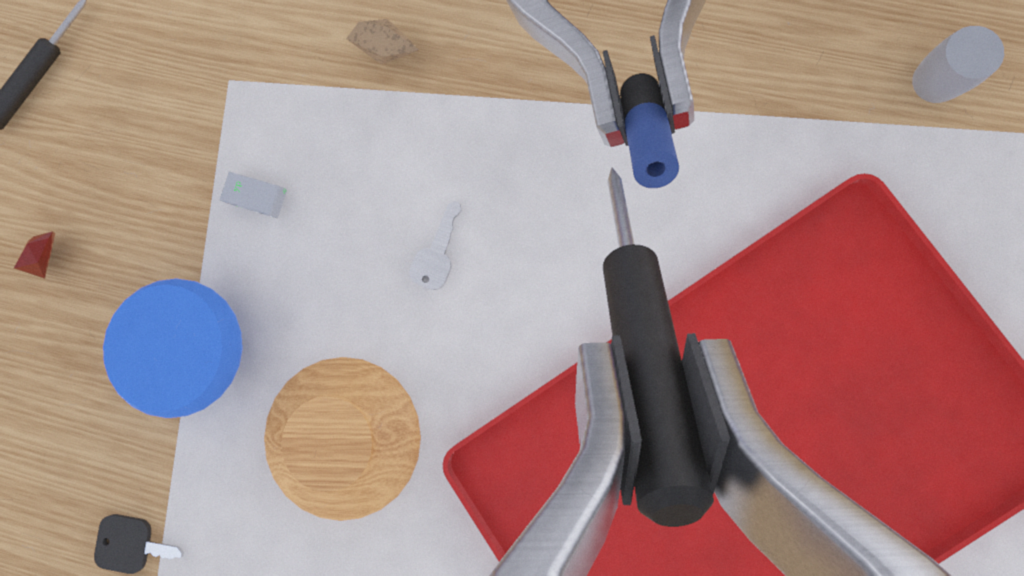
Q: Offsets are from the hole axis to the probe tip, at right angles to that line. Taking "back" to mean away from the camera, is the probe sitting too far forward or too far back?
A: too far forward
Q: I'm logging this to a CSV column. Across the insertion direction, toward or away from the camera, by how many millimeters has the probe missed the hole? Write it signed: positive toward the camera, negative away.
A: 10.4
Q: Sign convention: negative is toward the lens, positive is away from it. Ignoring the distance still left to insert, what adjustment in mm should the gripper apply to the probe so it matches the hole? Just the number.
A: 10.4
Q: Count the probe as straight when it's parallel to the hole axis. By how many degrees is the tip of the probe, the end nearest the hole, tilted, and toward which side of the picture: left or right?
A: 2° to the left
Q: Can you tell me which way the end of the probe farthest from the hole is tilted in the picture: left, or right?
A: Right
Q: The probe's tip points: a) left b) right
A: a
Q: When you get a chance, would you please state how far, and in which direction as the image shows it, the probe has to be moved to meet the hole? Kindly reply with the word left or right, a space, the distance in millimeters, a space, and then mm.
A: right 10.8 mm
